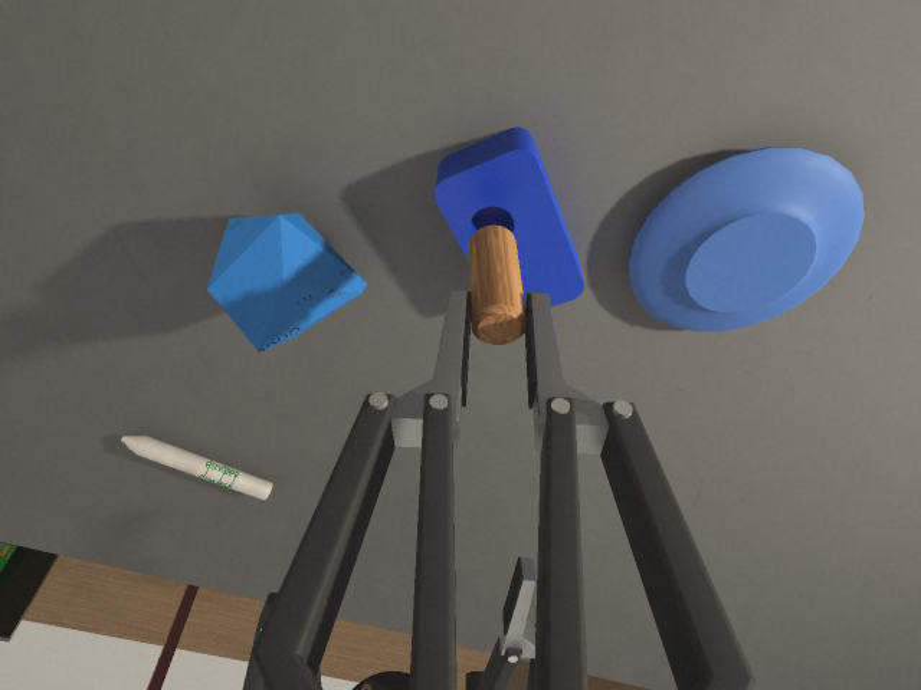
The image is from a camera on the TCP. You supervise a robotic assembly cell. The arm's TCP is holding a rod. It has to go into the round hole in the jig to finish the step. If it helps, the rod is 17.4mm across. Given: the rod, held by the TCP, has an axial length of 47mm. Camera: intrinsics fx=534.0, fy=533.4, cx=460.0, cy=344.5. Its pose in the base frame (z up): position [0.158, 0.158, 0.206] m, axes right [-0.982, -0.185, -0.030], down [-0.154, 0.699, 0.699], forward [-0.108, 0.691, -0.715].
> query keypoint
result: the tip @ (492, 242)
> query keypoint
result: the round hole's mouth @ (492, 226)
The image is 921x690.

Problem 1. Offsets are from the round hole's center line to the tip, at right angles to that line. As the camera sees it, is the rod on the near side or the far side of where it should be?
the near side
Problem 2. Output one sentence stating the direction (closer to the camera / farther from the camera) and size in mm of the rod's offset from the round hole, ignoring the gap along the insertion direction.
The rod is 4.4 mm closer to the camera.
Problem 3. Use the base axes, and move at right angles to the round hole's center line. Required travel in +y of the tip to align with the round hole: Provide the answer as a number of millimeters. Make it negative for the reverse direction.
+4.2
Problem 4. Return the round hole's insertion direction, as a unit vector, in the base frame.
[0.00, 0.00, -1.00]
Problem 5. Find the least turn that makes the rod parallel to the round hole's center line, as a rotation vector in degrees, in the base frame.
[0, 2, 0]
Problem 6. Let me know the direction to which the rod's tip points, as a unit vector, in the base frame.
[0.04, -0.01, -1.00]
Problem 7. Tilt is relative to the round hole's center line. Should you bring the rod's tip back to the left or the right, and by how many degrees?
The right, 2°
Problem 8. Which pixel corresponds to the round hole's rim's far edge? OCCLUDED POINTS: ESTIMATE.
(492, 244)
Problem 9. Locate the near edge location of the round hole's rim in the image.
(491, 206)
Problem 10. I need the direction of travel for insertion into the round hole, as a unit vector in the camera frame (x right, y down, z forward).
[0.03, -0.70, 0.71]
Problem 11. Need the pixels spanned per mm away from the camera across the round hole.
2.2
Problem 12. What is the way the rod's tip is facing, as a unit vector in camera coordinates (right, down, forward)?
[-0.01, -0.71, 0.71]
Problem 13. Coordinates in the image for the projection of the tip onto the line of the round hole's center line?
(492, 252)
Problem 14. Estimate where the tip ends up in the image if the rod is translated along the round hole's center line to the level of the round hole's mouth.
(491, 216)
